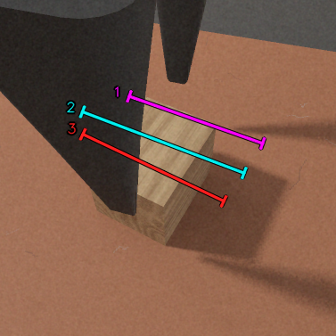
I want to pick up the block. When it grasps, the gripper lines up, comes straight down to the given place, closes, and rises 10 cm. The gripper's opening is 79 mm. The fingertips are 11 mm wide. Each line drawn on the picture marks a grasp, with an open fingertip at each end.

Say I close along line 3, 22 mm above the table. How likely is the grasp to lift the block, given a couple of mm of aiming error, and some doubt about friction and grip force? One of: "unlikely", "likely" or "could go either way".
likely
